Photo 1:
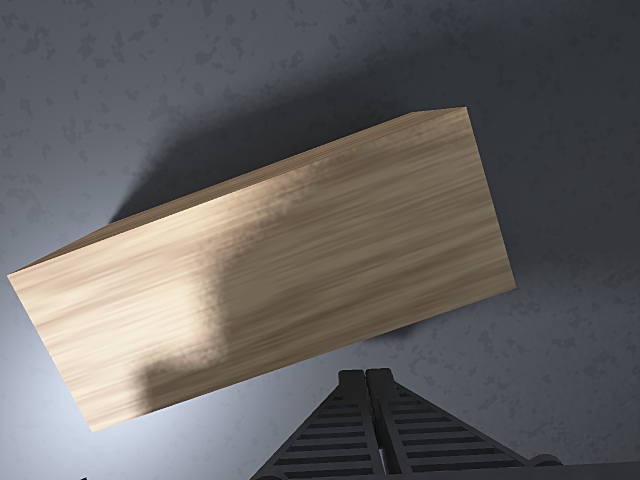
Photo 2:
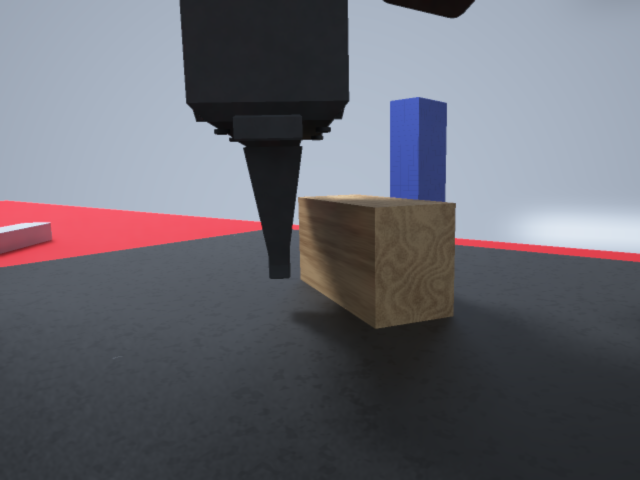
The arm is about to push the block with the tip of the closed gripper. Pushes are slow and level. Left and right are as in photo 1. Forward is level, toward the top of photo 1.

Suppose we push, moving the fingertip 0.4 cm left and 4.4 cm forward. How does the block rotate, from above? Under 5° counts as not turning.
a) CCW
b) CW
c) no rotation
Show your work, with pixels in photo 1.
The push goes from (364, 382) to (350, 194).
In photo 1, it goes mostly up.
The center of mass is at (274, 250). Projected to the push's height, it's at (276, 243).
The push's line passes right of the center of mass.
Pushing up, right of the center of mass, turns it counterclockwise.
Answer: a
